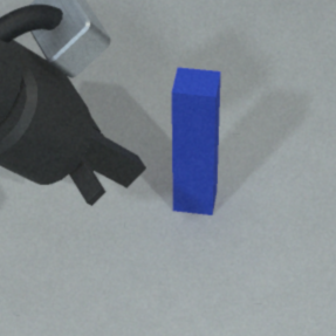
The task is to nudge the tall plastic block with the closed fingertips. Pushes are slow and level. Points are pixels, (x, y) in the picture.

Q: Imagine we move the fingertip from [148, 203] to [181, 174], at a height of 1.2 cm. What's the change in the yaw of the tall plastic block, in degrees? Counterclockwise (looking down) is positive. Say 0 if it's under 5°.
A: -23
